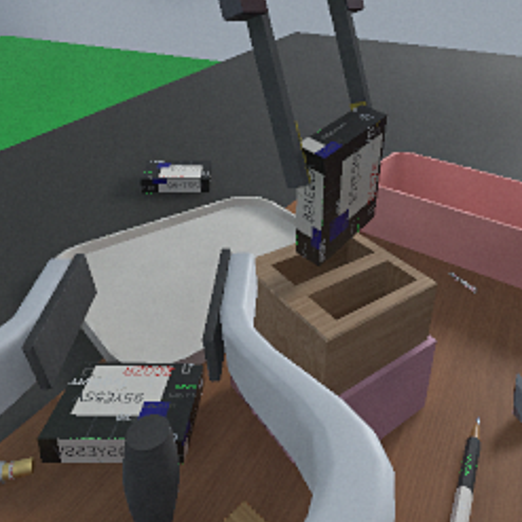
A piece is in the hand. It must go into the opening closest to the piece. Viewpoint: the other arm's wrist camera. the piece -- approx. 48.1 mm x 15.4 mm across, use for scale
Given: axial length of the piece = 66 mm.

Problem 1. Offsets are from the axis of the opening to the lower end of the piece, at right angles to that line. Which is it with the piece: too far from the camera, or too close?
Too far from the camera, 4.2 mm.
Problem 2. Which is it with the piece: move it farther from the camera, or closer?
Move it closer to the camera, 4.2 mm.
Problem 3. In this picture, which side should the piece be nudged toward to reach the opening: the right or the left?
It should be nudged toward the left.
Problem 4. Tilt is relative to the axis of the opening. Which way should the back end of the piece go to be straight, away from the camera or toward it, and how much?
Away from the camera, 14 degrees.
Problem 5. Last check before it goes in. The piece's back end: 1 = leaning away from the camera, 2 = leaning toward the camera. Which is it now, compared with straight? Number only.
2
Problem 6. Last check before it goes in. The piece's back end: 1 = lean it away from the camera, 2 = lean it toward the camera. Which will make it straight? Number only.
1
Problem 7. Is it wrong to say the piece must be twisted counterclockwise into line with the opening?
Yes
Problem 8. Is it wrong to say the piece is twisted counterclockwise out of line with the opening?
No
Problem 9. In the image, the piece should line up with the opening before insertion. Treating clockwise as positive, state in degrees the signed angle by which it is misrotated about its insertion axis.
-13°
